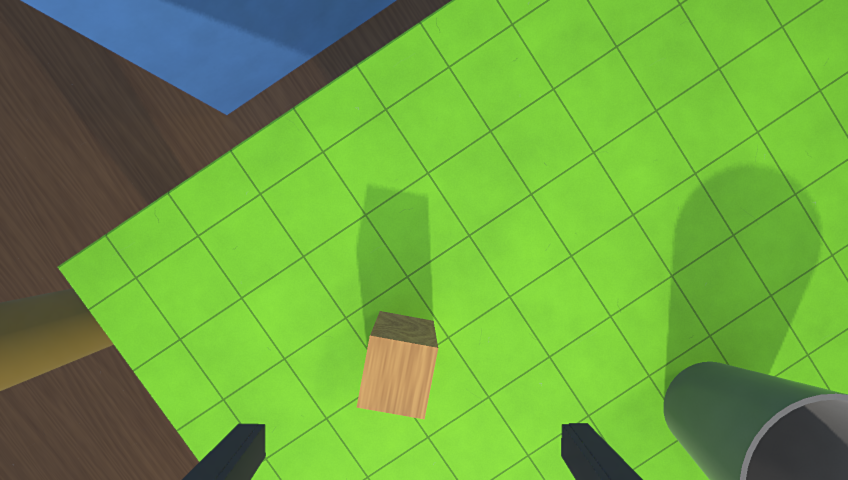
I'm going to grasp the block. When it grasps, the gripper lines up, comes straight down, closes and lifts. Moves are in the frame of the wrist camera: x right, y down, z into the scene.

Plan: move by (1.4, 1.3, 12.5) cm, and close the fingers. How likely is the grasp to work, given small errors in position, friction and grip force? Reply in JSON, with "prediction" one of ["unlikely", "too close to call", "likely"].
{"prediction": "too close to call"}

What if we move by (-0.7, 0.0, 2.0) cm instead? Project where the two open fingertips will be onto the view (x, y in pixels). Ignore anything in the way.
(269, 412) and (523, 412)

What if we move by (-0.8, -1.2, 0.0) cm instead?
(240, 401) and (535, 401)

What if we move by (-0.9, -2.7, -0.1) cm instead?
(234, 352) and (530, 353)

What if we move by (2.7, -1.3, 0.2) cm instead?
(355, 397) and (644, 397)

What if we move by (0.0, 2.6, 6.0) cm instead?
(318, 431) and (516, 430)

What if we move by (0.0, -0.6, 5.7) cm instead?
(316, 364) and (517, 364)
